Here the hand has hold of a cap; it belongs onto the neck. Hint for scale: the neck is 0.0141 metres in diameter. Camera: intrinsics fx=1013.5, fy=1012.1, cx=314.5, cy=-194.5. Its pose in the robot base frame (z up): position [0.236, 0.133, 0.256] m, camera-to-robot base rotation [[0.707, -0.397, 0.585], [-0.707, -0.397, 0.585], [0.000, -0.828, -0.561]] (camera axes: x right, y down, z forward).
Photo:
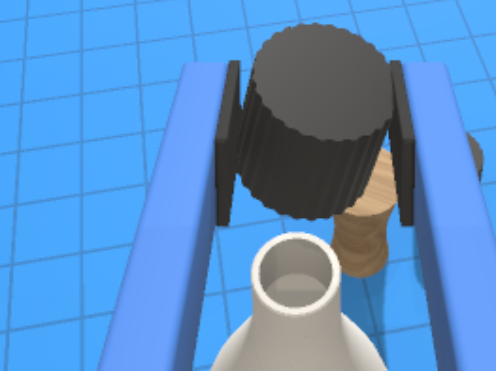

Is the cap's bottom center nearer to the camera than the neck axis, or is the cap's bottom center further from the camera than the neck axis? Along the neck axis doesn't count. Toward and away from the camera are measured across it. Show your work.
Bottom at (302, 157), neck at (295, 272)
Gap along the axis ≈ 32.0 mm
Pushed straight on, it lands at (303, 289)
Its miss has a component of 17.4 px nearer to the camera
Scale that way ≈ 6.12 px/mm
Offset = 17.4 / 6.12 = 2.8 mm
So: nearer
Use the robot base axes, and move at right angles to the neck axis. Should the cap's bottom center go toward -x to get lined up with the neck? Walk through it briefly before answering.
Move to the right ≈ -1.2 mm, along [0.73, -0.69, 0.00]
Move further from the camera ≈ 2.8 mm, along [0.69, 0.73, 0.00]
x: -1.2 × 0.73 + 2.8 × 0.69 = 1.1 mm
So: no
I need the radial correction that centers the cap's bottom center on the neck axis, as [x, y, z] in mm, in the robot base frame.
[1.1, 2.9, 0.0]
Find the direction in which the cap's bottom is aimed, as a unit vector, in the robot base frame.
[-0.14, 0.14, -0.98]
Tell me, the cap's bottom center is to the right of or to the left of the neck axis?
right
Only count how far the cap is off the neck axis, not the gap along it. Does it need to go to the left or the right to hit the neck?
left
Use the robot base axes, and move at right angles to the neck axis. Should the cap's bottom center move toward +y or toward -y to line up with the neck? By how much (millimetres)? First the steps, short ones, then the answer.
Move to the right ≈ -1.2 mm, along [0.73, -0.69, 0.00]
Move further from the camera ≈ 2.8 mm, along [0.69, 0.73, 0.00]
y: -1.2 × -0.69 + 2.8 × 0.73 = 2.9 mm
So: +y, 2.9 mm
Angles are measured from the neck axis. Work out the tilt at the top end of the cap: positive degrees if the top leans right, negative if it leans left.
+11°
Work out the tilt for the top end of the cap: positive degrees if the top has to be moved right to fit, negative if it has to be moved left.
-11°
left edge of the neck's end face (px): (250, 273)
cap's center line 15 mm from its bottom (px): (324, 84)
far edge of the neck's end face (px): (295, 231)
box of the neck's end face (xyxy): [251, 231, 340, 315]
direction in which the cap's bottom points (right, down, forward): [-0.20, 0.81, 0.55]
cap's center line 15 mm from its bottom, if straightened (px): (301, 83)
